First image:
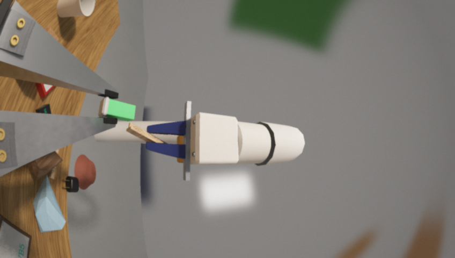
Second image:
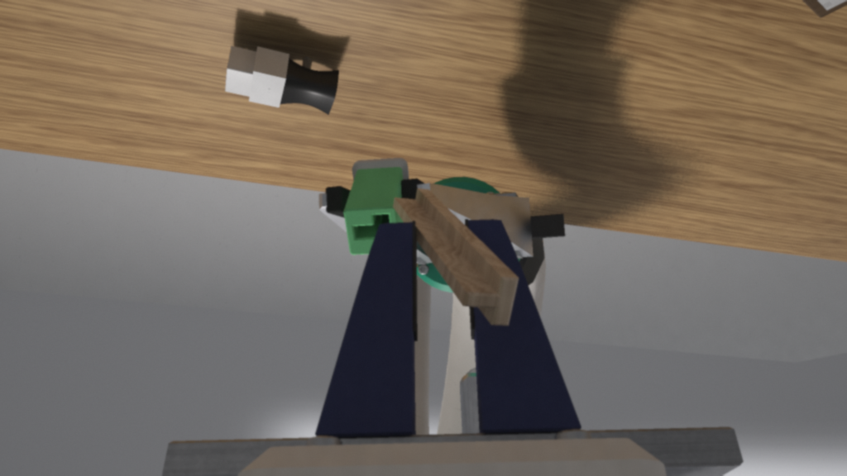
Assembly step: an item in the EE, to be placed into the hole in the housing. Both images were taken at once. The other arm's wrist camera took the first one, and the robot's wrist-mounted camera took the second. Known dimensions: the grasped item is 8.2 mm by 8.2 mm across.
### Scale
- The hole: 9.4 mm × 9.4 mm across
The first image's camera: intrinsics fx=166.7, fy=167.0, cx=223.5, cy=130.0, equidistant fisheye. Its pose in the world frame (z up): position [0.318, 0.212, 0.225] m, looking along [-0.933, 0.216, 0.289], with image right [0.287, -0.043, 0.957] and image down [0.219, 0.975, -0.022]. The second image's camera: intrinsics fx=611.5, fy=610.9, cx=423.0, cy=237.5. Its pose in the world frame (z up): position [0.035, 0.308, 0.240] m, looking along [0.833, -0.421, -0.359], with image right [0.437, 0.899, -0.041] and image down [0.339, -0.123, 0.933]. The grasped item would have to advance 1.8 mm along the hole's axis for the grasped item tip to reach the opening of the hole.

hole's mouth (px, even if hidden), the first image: (132, 113)
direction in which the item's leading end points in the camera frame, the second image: [-0.23, -0.31, 0.92]
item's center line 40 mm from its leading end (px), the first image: (156, 141)
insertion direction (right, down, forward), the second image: [0.03, -0.48, 0.88]
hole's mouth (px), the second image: (372, 231)
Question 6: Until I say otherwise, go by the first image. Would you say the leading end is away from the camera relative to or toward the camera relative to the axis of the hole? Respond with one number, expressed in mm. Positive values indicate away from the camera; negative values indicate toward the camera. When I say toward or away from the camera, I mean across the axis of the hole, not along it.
+5.9
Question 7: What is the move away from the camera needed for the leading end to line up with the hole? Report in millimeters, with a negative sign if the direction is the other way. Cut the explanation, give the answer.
-5.9
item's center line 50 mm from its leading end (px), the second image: (470, 277)
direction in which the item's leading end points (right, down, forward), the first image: [-0.40, -0.41, -0.82]
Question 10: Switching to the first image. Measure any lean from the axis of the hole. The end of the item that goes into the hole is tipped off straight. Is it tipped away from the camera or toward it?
toward
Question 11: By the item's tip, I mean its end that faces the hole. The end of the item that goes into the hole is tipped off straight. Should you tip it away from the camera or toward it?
away
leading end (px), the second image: (409, 203)
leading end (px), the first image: (129, 126)
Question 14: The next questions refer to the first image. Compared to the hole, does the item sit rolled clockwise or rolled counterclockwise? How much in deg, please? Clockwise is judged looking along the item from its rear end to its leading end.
clockwise, 15 deg
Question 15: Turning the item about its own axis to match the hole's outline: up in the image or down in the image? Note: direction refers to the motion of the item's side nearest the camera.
down
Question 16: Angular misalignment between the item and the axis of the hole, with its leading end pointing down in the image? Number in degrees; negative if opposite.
-17
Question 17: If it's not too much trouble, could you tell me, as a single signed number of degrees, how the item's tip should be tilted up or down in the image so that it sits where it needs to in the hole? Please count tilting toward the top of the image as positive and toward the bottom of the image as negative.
-17°
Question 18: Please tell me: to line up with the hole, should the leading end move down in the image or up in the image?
up
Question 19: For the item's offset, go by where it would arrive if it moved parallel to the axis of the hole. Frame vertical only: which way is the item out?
Toward the bottom
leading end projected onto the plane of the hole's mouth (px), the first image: (127, 125)
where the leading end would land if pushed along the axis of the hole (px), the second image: (410, 200)
